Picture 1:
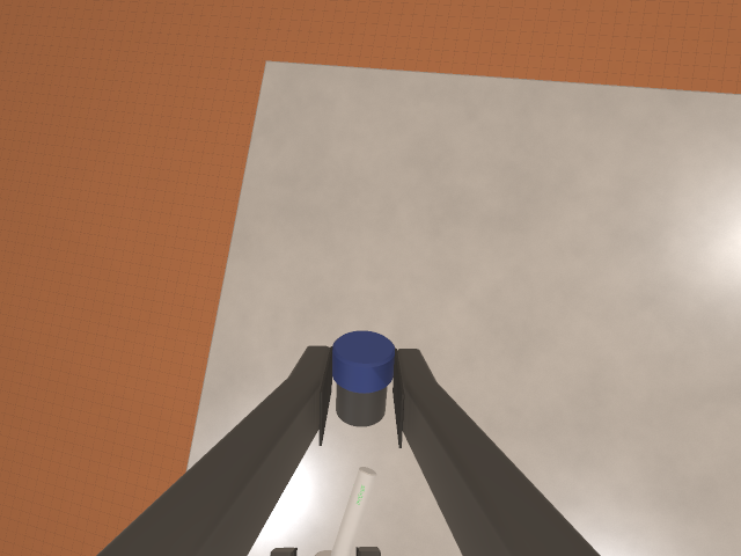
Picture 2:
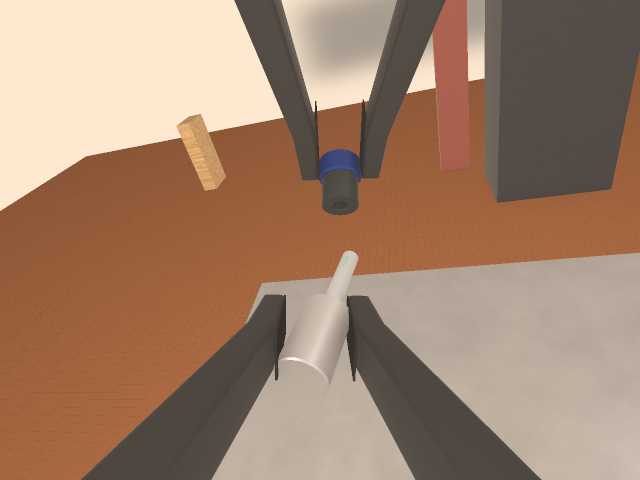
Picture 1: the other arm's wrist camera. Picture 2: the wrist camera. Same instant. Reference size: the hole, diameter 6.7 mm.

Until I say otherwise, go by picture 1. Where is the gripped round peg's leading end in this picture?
x=368, y=470
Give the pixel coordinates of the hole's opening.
x=360, y=408
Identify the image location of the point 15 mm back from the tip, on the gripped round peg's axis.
x=354, y=514
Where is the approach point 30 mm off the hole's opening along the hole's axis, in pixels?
x=356, y=475
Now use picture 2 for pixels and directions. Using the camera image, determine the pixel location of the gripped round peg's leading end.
x=350, y=256
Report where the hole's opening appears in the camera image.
x=340, y=206
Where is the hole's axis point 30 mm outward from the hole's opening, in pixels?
x=341, y=270
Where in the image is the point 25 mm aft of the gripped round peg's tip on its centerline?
x=333, y=298
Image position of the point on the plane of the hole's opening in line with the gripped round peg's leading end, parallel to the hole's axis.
x=349, y=203
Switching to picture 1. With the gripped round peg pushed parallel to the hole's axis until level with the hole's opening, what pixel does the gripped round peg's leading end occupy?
x=372, y=414
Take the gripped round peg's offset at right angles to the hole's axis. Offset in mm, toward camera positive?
2 mm
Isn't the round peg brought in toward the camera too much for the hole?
Yes
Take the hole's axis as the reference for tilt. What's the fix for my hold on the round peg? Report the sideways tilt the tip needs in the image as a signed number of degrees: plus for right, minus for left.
-15°
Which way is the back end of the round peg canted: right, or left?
It's canted left.
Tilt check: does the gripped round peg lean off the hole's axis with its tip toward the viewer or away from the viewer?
away
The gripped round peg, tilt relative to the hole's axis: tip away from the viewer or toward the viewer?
away
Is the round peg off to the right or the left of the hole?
It's off to the right.
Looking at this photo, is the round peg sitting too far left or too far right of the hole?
It's sitting too far right.
